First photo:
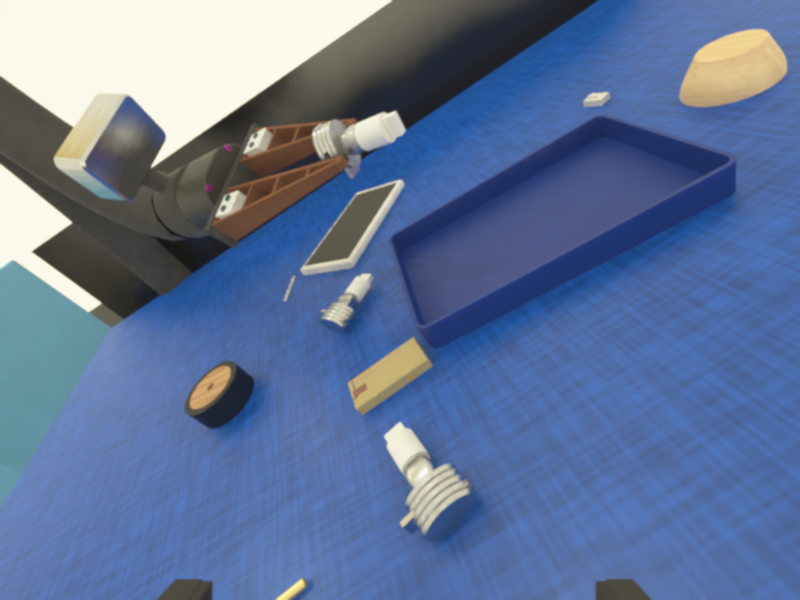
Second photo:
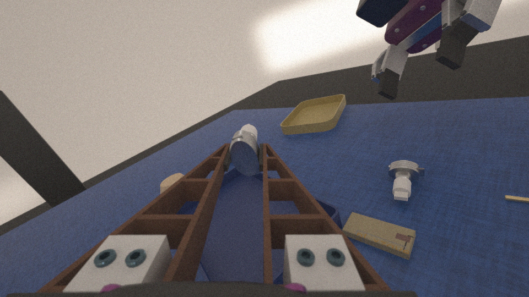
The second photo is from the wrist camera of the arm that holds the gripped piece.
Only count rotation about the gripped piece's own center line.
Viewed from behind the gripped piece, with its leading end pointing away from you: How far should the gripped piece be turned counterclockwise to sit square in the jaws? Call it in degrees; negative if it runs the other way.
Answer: -19
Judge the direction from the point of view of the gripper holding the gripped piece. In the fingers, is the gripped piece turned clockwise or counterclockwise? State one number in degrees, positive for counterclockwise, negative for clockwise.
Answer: 19
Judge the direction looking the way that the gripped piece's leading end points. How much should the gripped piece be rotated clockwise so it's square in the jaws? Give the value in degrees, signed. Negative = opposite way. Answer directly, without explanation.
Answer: 19
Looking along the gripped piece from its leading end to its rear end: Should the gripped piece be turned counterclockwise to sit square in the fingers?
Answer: Yes
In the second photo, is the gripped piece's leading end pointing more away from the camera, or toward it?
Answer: Away
